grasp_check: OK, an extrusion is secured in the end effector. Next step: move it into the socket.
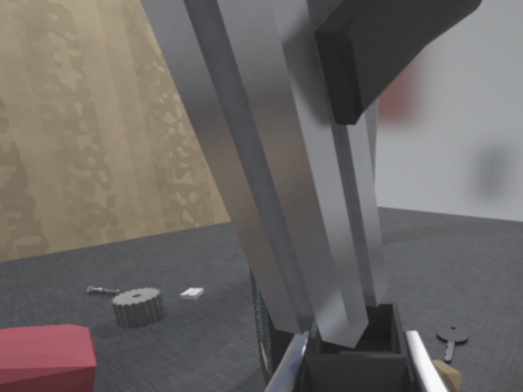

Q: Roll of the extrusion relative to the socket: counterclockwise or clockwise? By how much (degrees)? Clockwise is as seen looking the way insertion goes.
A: 25 degrees clockwise

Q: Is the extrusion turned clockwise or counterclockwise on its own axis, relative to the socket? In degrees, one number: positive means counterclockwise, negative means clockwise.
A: -25

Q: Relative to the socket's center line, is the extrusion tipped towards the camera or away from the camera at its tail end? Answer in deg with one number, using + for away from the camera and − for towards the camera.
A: -6

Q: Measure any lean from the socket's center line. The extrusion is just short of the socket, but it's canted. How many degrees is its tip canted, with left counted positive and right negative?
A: -9°

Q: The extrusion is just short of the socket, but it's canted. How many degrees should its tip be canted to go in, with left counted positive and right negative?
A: +9°

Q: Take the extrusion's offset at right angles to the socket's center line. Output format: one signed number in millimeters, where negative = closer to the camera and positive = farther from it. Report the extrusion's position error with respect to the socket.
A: -4.1

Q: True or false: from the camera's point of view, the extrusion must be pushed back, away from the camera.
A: True

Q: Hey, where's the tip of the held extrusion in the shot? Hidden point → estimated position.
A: (334, 307)

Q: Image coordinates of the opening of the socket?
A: (357, 325)

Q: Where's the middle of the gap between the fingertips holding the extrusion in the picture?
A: (261, 84)

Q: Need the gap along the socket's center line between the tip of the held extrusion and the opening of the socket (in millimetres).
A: 11.5

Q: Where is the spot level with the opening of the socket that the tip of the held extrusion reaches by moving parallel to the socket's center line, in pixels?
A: (335, 333)

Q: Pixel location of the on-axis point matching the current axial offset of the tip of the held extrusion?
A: (357, 300)

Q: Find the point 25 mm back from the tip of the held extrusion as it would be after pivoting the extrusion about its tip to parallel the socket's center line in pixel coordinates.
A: (331, 242)
